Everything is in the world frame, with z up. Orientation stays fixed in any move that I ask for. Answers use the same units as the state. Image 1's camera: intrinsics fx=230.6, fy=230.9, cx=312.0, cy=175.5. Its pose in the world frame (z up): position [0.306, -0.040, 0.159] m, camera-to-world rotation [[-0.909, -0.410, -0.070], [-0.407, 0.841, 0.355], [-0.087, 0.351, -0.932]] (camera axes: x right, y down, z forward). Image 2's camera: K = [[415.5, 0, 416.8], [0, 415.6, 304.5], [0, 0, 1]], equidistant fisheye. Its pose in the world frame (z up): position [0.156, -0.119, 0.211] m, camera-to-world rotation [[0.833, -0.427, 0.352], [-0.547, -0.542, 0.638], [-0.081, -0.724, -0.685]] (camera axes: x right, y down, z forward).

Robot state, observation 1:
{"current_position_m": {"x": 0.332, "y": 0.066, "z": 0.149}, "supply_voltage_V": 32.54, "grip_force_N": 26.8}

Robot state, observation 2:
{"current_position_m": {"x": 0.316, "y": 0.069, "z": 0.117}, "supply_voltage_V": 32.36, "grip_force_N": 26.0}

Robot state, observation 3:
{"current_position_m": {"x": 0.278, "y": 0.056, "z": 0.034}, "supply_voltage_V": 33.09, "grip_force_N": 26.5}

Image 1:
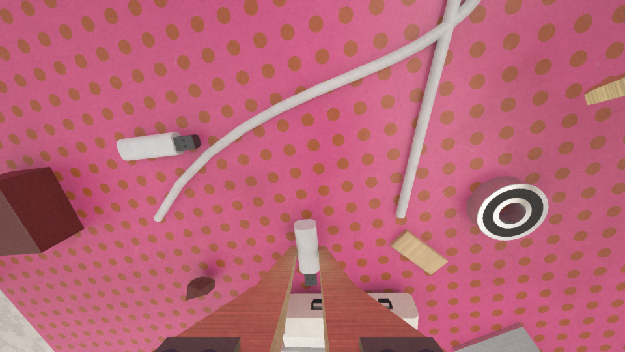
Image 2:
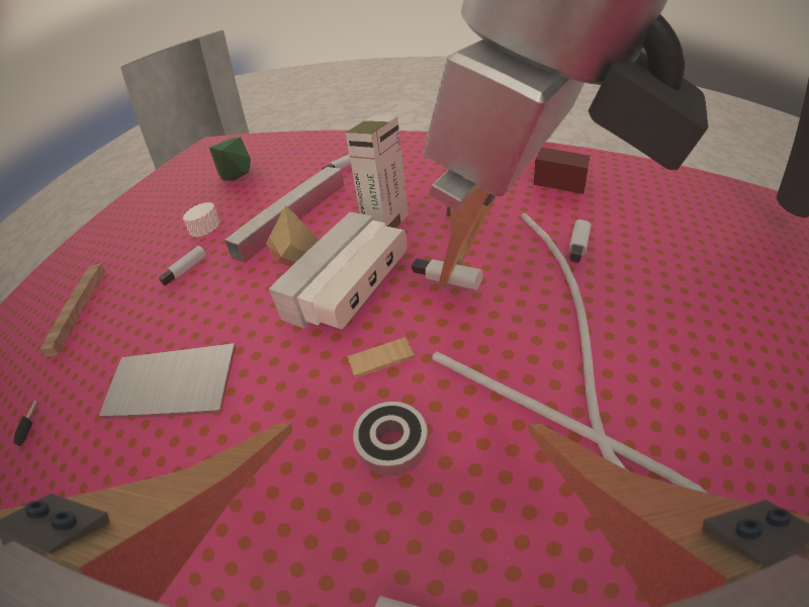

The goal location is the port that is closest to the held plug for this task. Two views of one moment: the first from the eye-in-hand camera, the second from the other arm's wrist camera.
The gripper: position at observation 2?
{"x": 0.316, "y": 0.069, "z": 0.117}

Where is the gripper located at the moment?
{"x": 0.278, "y": 0.056, "z": 0.034}
